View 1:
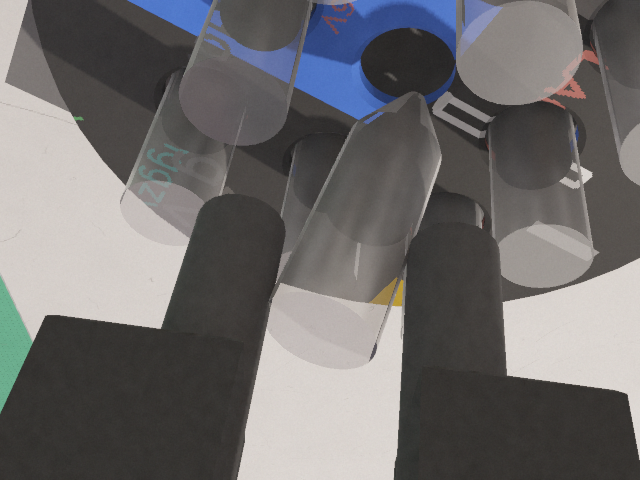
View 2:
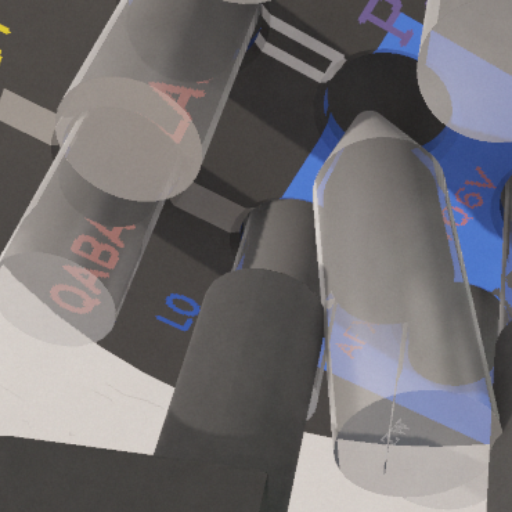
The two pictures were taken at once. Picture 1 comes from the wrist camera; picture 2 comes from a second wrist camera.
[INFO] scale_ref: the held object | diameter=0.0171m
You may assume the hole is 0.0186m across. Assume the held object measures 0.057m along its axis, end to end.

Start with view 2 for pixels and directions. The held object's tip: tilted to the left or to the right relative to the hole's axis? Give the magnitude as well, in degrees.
12° left
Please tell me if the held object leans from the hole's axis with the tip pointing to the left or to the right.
left
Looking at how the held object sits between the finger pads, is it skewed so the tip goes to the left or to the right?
left
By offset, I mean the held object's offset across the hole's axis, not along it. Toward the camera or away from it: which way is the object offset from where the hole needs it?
Toward
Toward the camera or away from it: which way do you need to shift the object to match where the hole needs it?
Away
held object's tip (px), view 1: (414,100)
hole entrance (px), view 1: (406,73)
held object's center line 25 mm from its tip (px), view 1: (379,187)
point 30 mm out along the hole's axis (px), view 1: (398,180)
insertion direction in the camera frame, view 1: [0.12, -0.73, 0.67]
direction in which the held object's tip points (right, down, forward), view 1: [0.32, -0.69, 0.65]
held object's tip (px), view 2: (368,123)
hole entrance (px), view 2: (386,115)
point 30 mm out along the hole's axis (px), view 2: (360,250)
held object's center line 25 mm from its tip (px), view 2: (387,241)
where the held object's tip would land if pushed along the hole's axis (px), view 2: (373,101)
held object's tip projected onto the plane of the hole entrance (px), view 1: (415,83)
